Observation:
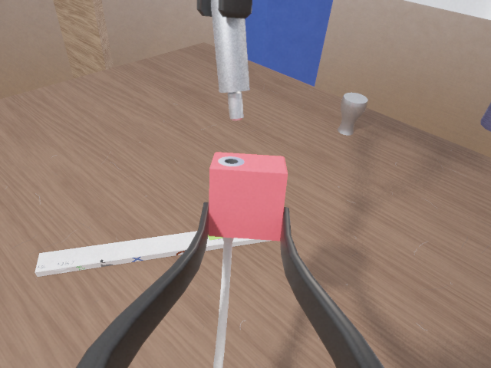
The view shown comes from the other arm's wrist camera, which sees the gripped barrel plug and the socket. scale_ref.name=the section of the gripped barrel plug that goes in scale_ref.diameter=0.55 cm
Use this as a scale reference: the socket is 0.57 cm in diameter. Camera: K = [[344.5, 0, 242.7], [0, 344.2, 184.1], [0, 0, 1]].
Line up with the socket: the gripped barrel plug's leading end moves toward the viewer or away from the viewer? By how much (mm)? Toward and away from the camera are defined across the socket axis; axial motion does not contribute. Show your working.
Leading end at [236, 119], socket at [231, 161]
Gap along the axis ≈ 17.2 mm
Pushed straight in, it lands at [234, 160]
Its miss has a component of 1.0 px away from the viewer
Scale that way ≈ 0.9 px/mm
Offset = 1.0 / 0.9 = 1.1 mm
=> toward, 1.1 mm

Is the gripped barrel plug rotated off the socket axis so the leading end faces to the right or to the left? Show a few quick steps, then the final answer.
Leading end at [236, 119]
30 mm back along its center line: [230, 37]
If it were straight, that would be at [240, 36]
The difference has a component of 10.6 px to the left
At about 2.78 px/mm, that's 10.6 / 2.78 = 3.8 mm
Its tail end leans asin(3.8 / 30) = 7° that way, so its leading end points to the right
=> right

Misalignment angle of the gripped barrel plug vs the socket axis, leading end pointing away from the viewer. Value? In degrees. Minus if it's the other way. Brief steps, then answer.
If it were straight, the gripped barrel plug would be seen about 75° from end-on
It's seen about 82° from end-on
Its tail end leans 82 - 75 = 7° away from the viewer, so its leading end points toward the viewer
=> -7
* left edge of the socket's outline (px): [224, 161]
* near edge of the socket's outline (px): [231, 164]
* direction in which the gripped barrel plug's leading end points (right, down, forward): [0.08, 0.94, 0.33]
